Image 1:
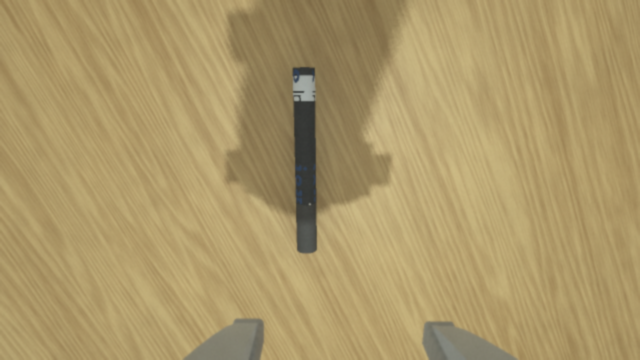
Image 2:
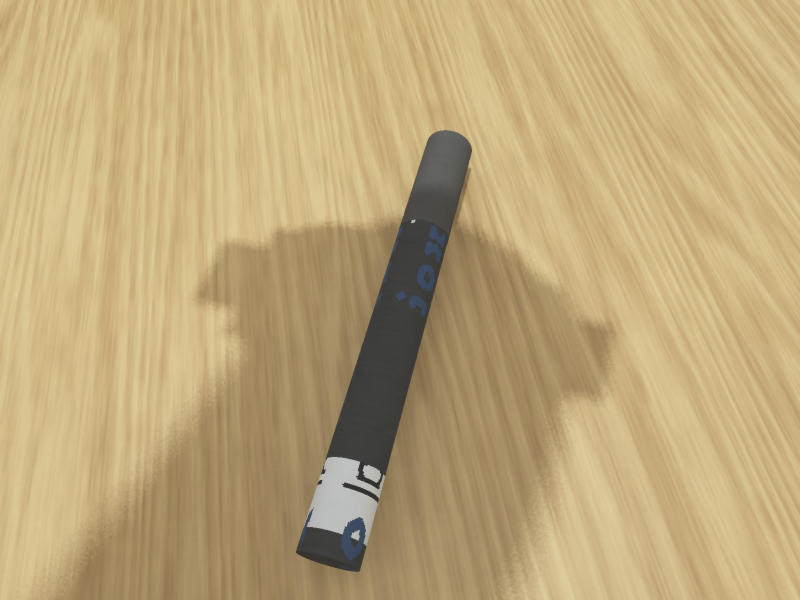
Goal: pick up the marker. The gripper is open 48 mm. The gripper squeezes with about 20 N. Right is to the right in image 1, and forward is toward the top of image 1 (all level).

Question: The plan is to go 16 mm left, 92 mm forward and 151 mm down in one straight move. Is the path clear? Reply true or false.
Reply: true
